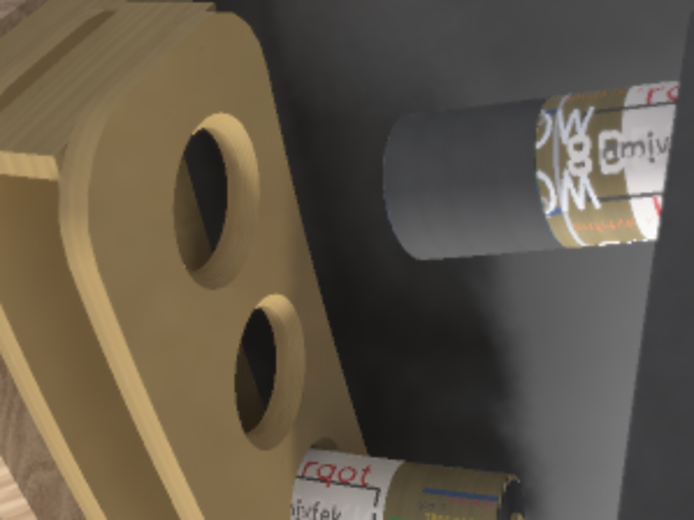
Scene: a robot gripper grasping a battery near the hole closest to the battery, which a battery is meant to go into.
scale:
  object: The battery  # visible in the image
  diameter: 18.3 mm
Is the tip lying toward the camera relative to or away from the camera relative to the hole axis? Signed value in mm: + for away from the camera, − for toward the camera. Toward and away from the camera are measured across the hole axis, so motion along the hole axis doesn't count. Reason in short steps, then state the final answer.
Tip at (414,187), hole at (219,201)
Gap along the axis ≈ 25.1 mm
Pushed straight in, it lands at (241,174)
Its miss has a component of 20.9 px away from the camera
Scale that way ≈ 3.66 px/mm
Offset = 20.9 / 3.66 = 5.7 mm
Answer: +5.7
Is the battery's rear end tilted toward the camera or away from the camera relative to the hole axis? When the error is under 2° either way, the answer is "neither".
toward
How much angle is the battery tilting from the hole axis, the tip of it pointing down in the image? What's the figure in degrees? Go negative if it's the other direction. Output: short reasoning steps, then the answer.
Tip at (414,187)
30 mm back along its center line: (642,163)
If it were straight, that would be at (648,201)
The difference has a component of 36.7 px up in the image
At about 8.35 px/mm, that's 36.7 / 8.35 = 4.4 mm
Its rear end leans asin(4.4 / 30) = 8° that way, so its tip points down in the image
Answer: +8
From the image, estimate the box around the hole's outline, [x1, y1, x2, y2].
[181, 128, 253, 275]
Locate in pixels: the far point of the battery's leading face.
(444,189)
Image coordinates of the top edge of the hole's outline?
(224,127)
